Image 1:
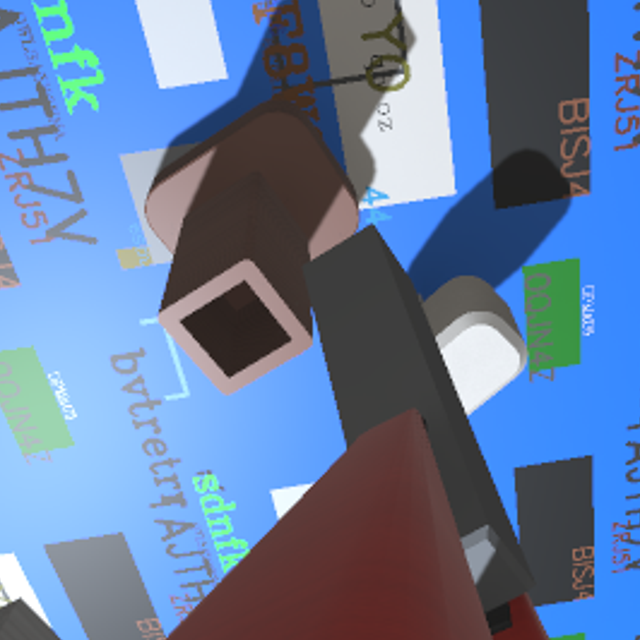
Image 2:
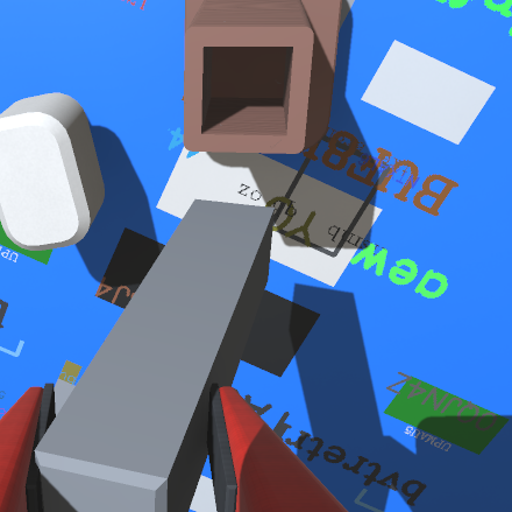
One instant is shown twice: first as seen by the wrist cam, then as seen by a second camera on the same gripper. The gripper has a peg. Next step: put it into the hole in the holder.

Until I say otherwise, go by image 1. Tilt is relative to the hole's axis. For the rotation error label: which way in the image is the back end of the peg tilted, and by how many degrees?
Right, 7°
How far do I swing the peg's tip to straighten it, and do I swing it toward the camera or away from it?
6°, away from the camera
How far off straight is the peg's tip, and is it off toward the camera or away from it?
6°, toward the camera
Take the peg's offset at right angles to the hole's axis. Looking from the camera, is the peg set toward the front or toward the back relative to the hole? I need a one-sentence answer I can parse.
It is set toward the front.
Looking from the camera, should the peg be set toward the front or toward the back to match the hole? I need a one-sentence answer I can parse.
It should be set toward the back.
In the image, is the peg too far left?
No
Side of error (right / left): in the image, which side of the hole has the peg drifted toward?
Right
